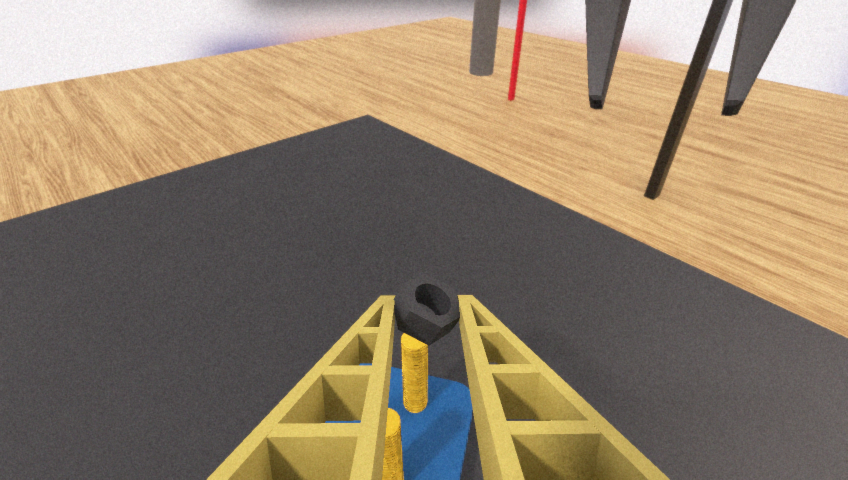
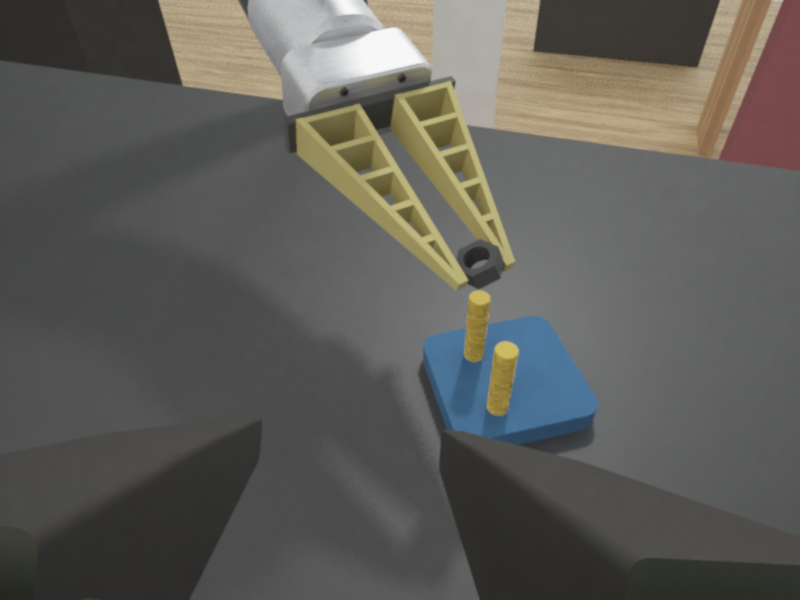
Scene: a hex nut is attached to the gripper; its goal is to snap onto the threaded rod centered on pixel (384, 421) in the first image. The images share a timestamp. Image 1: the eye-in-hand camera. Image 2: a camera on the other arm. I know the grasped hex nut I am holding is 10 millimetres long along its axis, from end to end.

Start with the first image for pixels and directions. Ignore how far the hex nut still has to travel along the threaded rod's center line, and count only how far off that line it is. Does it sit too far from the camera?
Yes.
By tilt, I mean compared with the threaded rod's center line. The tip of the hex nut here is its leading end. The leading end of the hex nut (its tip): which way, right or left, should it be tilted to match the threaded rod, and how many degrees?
Right, 23.0°
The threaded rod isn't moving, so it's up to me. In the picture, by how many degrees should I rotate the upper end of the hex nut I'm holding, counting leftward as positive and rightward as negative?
23.0°
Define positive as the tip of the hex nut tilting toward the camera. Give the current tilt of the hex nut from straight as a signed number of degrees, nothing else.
-5.2
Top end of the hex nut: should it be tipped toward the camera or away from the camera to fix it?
away
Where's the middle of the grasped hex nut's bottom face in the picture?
(420, 317)
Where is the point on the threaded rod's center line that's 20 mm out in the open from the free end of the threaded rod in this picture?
(381, 387)
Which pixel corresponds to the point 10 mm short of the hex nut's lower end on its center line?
(432, 299)
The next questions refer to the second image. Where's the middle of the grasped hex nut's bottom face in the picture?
(482, 270)
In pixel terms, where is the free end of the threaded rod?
(479, 297)
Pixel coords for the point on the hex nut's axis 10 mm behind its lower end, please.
(476, 257)
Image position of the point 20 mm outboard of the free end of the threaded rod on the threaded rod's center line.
(482, 268)
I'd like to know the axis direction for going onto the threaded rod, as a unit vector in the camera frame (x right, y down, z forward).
[0.02, 0.73, 0.68]
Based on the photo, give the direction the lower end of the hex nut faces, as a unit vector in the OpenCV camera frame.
[0.39, 0.57, 0.72]
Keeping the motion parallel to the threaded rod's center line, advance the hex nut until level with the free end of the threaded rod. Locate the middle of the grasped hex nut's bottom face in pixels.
(476, 324)
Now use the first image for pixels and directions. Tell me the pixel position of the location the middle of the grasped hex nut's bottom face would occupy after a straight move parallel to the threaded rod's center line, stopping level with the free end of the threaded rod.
(420, 382)
